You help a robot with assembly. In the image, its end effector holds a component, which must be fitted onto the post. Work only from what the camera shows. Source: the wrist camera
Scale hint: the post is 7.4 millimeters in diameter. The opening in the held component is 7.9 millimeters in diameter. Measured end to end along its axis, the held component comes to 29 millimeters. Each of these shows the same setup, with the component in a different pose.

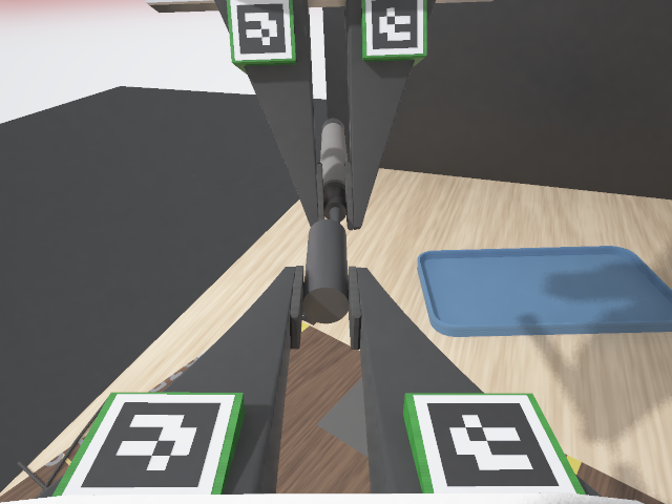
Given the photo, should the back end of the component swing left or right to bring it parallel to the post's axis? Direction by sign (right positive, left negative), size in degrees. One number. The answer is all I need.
1

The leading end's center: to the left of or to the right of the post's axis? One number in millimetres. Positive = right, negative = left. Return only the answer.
-2.3

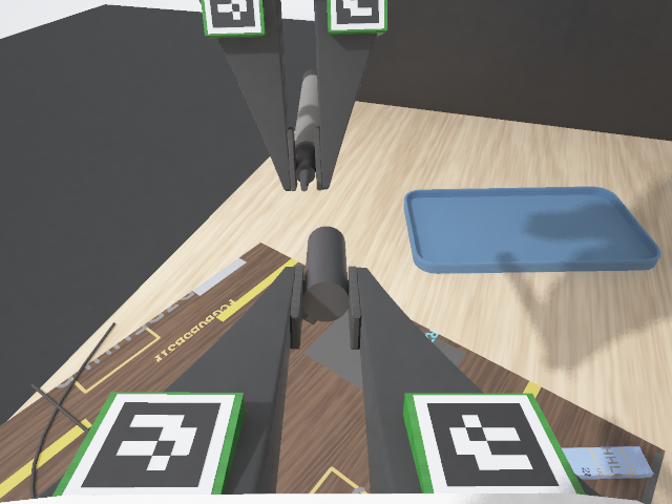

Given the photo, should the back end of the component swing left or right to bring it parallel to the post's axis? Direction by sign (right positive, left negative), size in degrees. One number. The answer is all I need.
1

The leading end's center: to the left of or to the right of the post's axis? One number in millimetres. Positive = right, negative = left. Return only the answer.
7.1

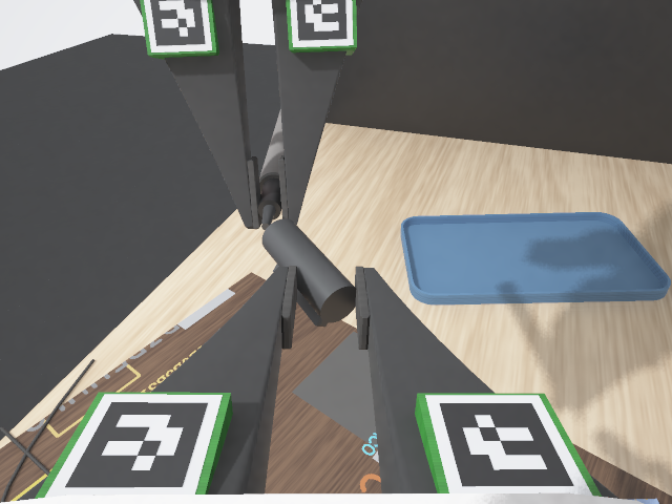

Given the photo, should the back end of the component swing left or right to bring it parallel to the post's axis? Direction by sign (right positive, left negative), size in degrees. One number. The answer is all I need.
-32

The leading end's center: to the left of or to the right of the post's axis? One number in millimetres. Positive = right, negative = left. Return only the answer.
3.9

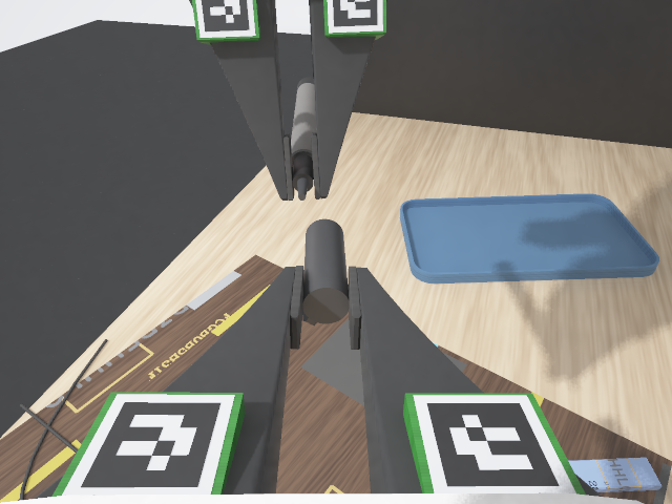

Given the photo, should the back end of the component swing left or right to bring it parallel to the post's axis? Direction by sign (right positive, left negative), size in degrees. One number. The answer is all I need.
0

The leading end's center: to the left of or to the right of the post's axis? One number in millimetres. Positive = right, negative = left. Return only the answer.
6.5

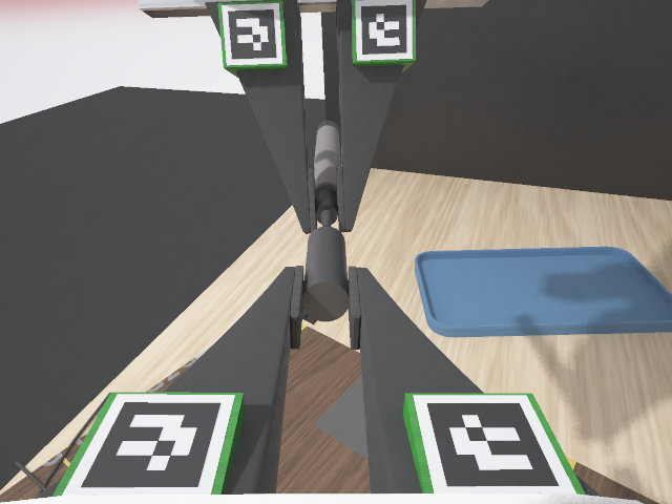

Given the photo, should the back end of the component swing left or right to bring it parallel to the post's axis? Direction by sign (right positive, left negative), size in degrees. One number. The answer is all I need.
0

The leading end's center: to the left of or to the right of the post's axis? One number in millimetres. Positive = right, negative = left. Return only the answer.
0.0

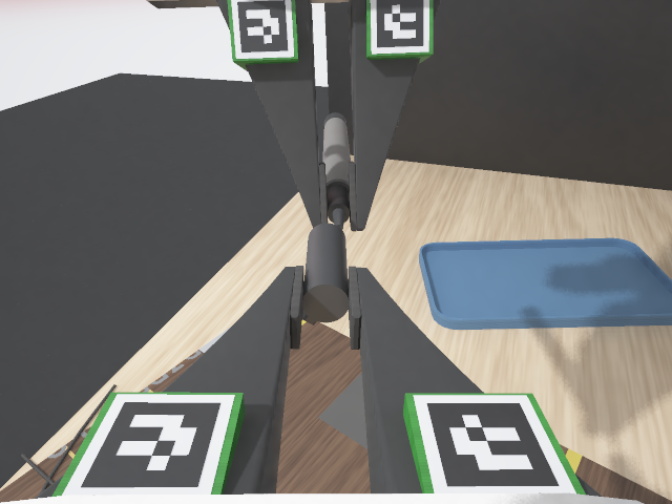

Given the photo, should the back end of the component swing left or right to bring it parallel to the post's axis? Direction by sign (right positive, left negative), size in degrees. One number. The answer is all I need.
0

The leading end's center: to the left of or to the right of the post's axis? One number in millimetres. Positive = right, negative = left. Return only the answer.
-3.3
